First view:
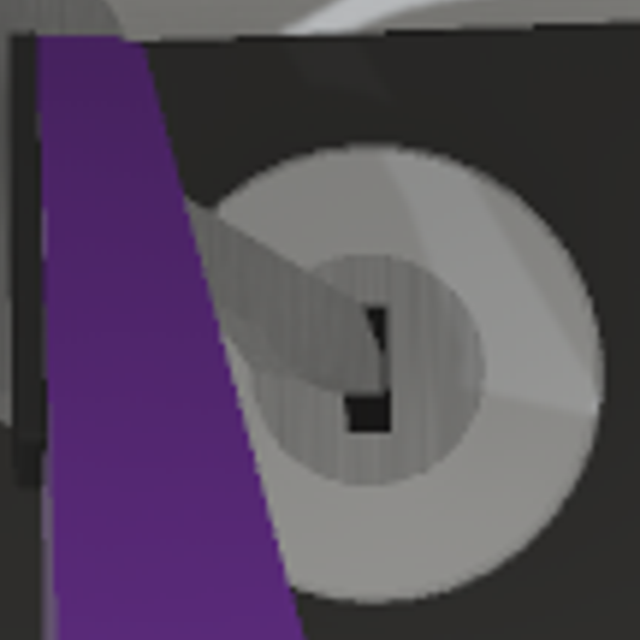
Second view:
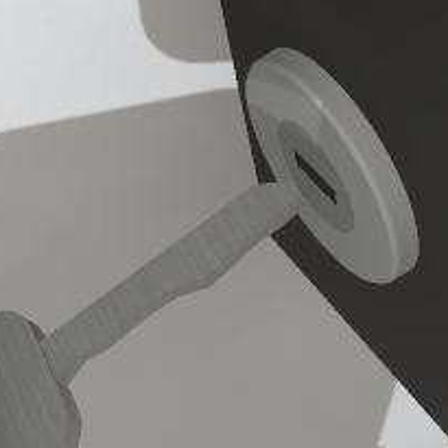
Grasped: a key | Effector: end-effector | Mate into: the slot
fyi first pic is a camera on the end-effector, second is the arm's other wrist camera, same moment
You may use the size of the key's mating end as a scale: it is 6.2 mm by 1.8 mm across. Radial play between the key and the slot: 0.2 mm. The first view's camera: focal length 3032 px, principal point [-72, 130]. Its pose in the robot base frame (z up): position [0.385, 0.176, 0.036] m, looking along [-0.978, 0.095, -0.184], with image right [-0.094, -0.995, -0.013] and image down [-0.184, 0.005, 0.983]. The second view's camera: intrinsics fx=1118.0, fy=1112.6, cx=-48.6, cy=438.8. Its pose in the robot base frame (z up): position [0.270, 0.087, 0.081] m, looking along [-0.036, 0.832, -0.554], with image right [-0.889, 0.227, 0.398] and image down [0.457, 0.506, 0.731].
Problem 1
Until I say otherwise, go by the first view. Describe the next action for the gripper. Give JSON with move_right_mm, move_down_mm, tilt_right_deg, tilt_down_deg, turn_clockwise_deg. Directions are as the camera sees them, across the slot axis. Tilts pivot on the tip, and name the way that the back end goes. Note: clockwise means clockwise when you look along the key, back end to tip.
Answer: {"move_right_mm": -0.1, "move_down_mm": -0.6, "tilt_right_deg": 17, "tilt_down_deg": 7, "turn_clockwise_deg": 0}
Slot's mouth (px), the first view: [367, 369]
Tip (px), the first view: [365, 376]
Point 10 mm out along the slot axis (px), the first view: [346, 347]
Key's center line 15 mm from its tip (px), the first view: [241, 307]
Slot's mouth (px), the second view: [315, 177]
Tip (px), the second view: [301, 191]
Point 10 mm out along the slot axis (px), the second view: [222, 235]
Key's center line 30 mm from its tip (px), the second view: [48, 371]
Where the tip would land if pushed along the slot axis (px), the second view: [318, 180]
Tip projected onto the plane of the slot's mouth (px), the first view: [369, 380]
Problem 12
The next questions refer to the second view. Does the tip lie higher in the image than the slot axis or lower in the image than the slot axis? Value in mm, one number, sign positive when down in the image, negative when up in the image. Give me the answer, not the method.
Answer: 0
